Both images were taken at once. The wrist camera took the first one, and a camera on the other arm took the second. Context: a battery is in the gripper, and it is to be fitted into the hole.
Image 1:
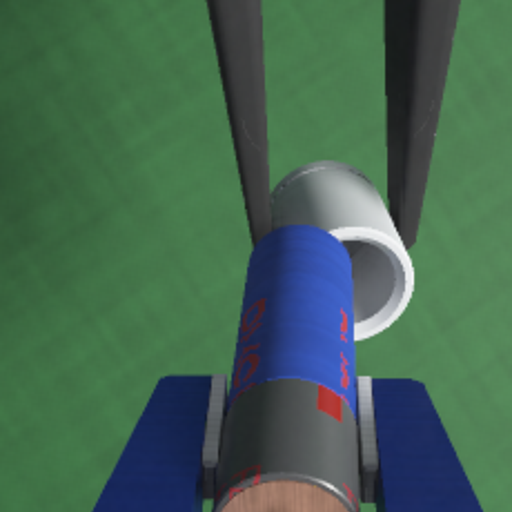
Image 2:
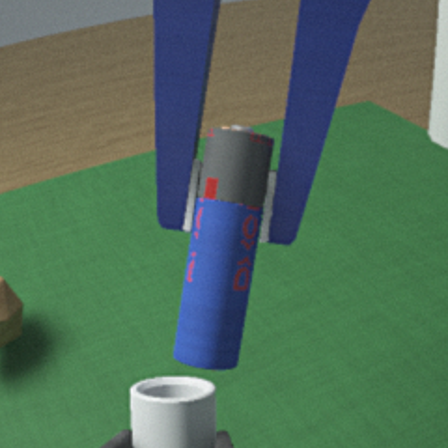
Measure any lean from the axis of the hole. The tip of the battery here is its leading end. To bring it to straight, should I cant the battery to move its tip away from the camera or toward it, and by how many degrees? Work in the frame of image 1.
Tip toward the camera, 3°

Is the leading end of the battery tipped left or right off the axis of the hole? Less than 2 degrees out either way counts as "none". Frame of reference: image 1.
Right

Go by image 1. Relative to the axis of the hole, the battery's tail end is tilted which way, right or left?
Left

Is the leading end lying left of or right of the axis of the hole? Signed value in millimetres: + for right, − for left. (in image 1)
-5.9

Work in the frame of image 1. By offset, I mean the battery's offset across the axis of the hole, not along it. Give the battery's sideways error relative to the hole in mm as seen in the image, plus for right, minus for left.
-5.9 mm

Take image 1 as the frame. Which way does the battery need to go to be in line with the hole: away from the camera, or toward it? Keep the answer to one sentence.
It needs to go away from the camera.

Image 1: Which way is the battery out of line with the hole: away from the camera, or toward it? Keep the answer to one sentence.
It is out of line toward the camera.
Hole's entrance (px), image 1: x=348, y=288
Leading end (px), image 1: x=299, y=269
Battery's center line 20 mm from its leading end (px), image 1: x=295, y=351
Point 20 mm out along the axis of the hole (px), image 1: x=374, y=364
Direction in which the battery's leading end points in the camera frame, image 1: [0.04, -0.52, 0.85]
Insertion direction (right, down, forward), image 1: [-0.12, -0.52, 0.85]
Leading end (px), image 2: x=205, y=361
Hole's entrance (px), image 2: x=173, y=387
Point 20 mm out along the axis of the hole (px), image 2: x=171, y=304
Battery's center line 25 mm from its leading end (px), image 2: x=223, y=248
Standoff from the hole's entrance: 8.6 mm
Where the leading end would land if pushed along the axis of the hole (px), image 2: x=206, y=399
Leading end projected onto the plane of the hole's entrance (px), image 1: x=291, y=239

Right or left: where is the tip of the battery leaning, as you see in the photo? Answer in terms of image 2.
left

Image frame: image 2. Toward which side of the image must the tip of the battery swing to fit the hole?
Right
